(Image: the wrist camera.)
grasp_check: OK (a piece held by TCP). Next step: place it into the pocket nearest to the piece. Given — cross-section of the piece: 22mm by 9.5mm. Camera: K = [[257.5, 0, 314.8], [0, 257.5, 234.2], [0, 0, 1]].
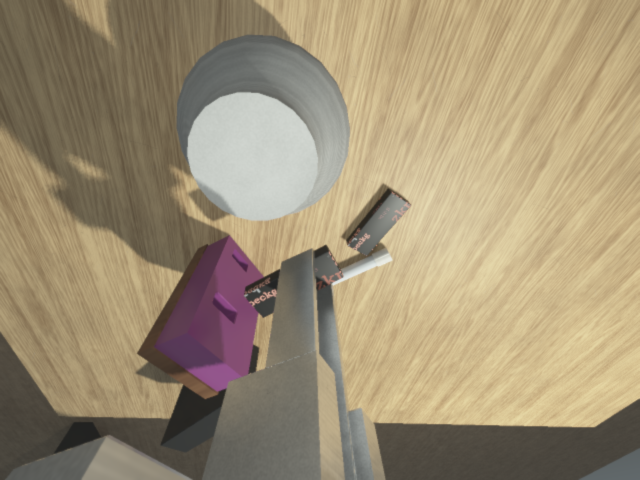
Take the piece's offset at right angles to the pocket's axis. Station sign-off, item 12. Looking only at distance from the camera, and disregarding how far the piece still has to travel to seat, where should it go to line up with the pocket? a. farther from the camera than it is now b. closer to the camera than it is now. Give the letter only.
a
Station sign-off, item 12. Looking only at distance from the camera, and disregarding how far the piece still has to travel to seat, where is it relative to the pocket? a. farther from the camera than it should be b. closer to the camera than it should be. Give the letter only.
b
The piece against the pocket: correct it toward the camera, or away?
away
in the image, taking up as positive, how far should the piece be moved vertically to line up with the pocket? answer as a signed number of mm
+4.2 mm
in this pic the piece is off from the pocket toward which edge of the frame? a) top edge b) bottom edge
b
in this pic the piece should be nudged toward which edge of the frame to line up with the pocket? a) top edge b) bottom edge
a
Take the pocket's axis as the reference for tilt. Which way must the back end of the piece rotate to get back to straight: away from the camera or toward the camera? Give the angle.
Toward the camera, 5°
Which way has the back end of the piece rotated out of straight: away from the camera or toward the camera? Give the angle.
Away from the camera, 5°
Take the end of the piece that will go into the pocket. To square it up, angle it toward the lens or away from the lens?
Away from the lens
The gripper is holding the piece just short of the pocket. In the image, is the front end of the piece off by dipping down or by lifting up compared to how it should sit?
down
